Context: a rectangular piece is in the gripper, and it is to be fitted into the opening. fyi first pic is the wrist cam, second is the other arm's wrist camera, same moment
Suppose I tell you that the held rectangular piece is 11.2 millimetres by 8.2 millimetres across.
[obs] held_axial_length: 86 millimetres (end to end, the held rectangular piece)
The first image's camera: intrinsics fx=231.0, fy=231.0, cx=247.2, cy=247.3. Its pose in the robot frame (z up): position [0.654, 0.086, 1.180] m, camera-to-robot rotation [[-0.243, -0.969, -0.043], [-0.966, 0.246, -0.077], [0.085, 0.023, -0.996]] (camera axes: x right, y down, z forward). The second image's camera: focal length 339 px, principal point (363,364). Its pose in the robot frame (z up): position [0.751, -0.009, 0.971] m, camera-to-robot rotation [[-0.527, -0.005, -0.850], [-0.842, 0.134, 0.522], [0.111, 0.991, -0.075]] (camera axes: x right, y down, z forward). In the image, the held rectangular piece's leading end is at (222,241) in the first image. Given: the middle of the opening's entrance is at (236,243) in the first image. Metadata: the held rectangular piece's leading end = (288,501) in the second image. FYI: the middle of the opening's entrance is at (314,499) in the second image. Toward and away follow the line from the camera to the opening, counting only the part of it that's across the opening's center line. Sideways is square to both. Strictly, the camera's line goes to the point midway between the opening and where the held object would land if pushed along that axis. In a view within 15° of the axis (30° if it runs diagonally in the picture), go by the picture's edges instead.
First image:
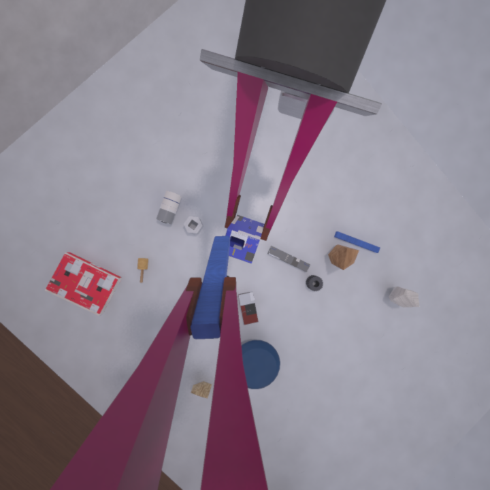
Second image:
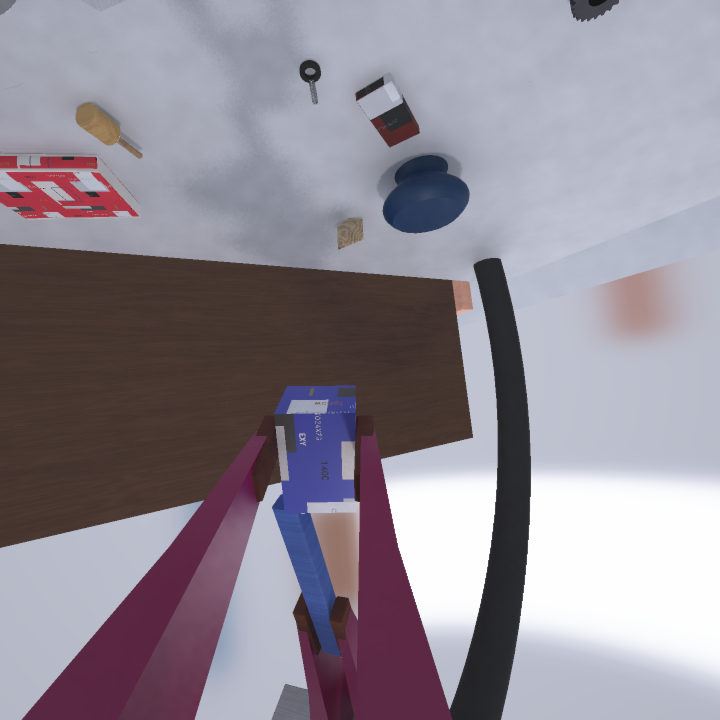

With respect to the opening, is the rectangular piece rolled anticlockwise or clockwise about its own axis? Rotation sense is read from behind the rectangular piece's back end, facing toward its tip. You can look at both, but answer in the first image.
anticlockwise

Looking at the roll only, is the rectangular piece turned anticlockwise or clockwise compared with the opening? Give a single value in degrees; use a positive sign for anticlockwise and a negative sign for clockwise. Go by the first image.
19

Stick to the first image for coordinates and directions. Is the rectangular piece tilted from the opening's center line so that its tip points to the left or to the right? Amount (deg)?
left, 10°

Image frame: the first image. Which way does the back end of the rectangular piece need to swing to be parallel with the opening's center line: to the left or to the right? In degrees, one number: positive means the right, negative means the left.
-10
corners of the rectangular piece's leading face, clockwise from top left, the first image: (214,236), (229,235), (230,245), (215,246)
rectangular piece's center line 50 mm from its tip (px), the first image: (215,279)
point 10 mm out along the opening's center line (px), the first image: (233,248)
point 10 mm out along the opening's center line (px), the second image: (316,519)
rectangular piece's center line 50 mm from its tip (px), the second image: (318,591)
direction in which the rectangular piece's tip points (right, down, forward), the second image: [-0.18, -0.92, -0.35]
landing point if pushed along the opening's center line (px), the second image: (288,497)
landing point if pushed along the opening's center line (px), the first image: (223,240)
